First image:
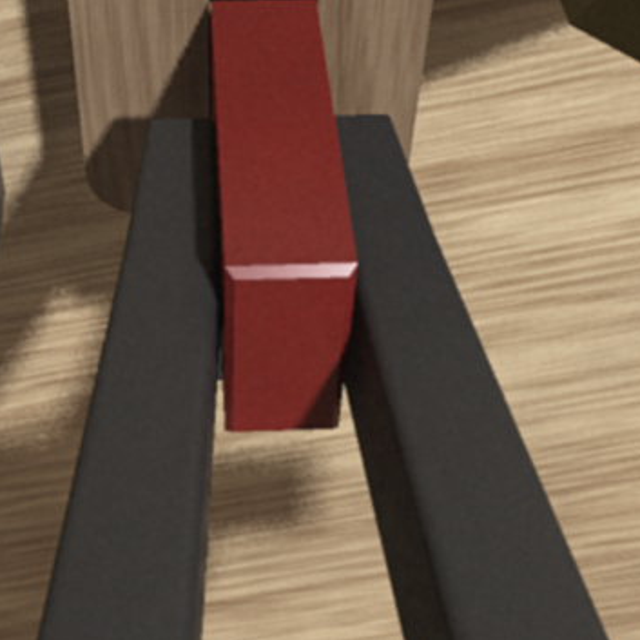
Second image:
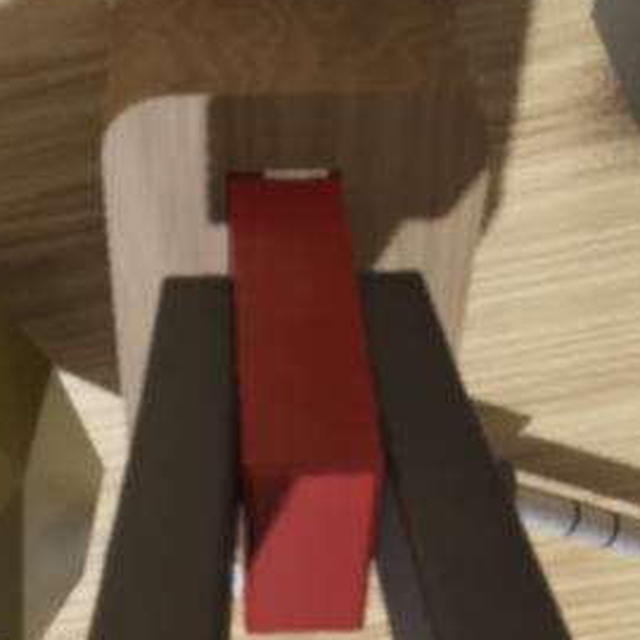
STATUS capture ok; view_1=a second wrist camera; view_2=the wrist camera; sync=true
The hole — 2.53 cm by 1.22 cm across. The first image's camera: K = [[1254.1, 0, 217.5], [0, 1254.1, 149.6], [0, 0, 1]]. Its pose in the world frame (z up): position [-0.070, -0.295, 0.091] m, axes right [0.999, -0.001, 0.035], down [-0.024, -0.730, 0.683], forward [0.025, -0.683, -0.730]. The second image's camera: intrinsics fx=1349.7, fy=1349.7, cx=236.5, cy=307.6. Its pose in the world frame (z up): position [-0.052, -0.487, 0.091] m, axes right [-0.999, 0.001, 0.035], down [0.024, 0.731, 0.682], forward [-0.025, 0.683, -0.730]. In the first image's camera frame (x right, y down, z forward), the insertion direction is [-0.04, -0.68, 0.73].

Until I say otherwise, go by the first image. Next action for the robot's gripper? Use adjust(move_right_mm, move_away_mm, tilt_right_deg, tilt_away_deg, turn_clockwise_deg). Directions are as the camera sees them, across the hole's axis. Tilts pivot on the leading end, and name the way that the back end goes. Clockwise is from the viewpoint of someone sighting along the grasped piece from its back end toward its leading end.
adjust(0.0, -0.3, 0, 0, 0)
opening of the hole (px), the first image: (260, 79)
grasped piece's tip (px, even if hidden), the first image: (260, 81)
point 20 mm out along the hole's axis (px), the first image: (272, 201)
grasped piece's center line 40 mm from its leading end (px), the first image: (286, 355)
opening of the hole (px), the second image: (282, 262)
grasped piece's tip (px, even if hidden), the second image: (282, 261)
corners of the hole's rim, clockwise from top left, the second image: (226, 172), (343, 169), (331, 342), (227, 344)
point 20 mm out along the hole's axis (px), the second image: (294, 393)
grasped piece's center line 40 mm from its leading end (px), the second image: (309, 556)
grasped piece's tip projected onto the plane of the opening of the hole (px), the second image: (282, 260)
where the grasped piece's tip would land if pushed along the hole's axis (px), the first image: (260, 81)
